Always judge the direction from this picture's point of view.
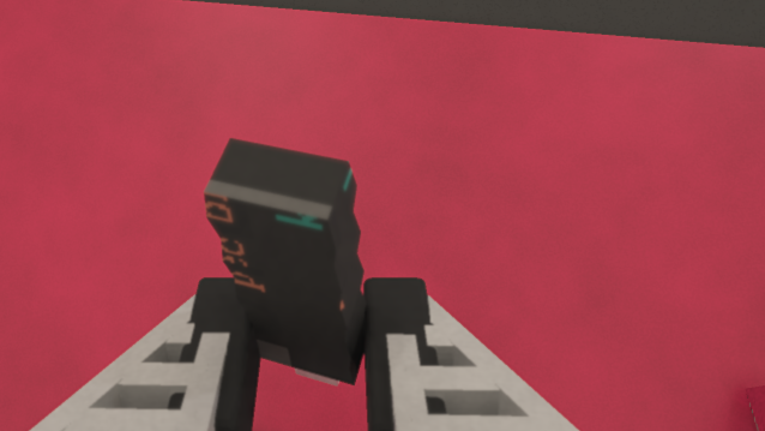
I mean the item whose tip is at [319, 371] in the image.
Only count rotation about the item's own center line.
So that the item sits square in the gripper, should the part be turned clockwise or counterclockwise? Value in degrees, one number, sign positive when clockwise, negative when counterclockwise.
-17
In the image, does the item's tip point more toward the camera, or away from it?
away
